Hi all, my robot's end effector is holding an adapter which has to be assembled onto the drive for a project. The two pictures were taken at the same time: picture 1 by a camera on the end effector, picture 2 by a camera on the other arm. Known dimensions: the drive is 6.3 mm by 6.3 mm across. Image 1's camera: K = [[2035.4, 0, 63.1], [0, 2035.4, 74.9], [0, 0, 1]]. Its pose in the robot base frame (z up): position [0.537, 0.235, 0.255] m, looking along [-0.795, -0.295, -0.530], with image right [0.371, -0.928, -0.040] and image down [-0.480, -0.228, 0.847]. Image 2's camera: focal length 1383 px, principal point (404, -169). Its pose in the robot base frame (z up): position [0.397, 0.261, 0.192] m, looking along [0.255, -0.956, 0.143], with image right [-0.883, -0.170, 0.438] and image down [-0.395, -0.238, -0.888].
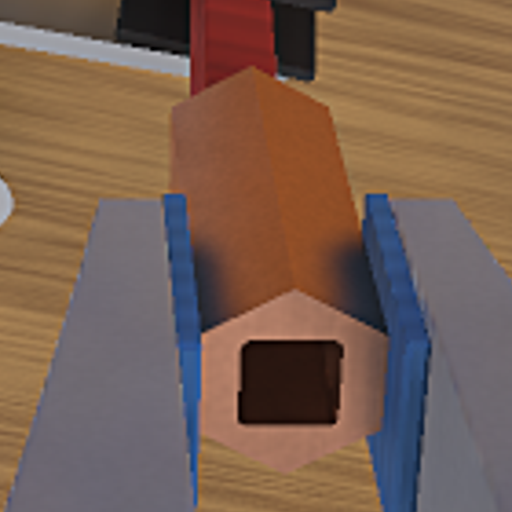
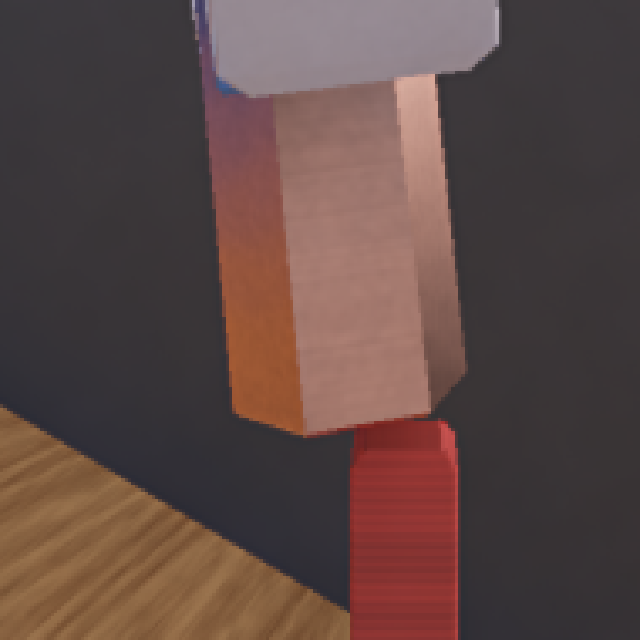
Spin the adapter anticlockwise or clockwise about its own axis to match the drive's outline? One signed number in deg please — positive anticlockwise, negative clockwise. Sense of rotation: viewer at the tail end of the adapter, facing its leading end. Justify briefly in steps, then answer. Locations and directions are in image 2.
Across its leading end, its midline runs from (241, 415) to (460, 377)
Matched to the drive, that would run from (242, 408) to (462, 383)
So it's rolled about 11° anticlockwise
Final answer: -11
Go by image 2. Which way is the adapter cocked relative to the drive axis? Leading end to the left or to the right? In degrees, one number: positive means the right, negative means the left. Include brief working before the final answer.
Leading end at (352, 396)
10 mm back along its center line: (335, 232)
If it were straight, that would be at (353, 232)
The difference has a component of 17.3 px to the left
At about 16.03 px/mm, that's 17.3 / 16.03 = 1.1 mm
Its tail end leans asin(1.1 / 10) = 6° that way, so its leading end points to the right
Final answer: 6
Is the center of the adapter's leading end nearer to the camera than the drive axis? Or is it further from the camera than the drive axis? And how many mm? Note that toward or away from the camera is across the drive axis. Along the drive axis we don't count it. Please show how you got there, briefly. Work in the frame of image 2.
Image 2: leading end at (352, 396), drive at (404, 434)
Image 1: leading end at (248, 145), drive at (236, 161)
Let g be the gap along the axis, d the offset away from image 2's camera, and s the offset to the right in image 2
s ≈ -3.2 mm
In image 2 it looks 2.2 mm out along the axis: 0.94 g + 0.34 d + 0.01 s = 2.2
In image 1 it looks 1.0 mm across the axis (right is positive): 0.97 d - 0.25 s = 1.0
Solving: g = 2.3 mm, d = 0.2 mm
Final answer: further, 0.2 mm
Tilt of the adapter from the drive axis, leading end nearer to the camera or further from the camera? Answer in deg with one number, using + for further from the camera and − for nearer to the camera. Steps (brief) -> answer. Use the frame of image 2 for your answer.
Leading end at (352, 396)
10 mm back along its center line: (335, 232)
If it were straight, that would be at (353, 232)
The difference has a component of 1.2 px further from the camera
At about 3.68 px/mm, that's 1.2 / 3.68 = 0.3 mm
Its tail end leans asin(0.3 / 10) = 2° that way, so its leading end points nearer to the camera
Final answer: -2
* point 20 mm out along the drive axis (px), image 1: (242, 311)
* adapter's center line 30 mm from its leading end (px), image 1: (284, 350)
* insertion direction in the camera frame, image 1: [0.05, -0.52, 0.85]
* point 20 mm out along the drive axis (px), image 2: (404, 106)
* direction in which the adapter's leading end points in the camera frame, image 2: [0.11, 0.99, -0.09]
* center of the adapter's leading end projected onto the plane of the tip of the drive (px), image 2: (352, 433)
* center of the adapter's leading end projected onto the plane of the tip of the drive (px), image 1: (247, 130)
